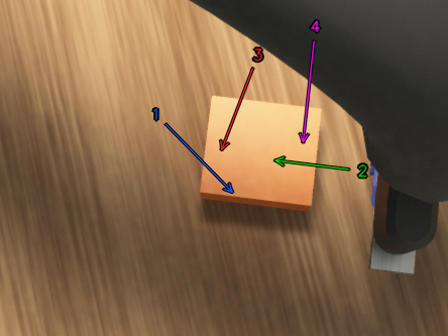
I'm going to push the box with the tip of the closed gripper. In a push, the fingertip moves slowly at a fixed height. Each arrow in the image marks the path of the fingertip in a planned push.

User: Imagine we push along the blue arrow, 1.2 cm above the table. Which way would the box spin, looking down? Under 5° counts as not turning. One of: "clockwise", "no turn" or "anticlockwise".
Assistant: anticlockwise
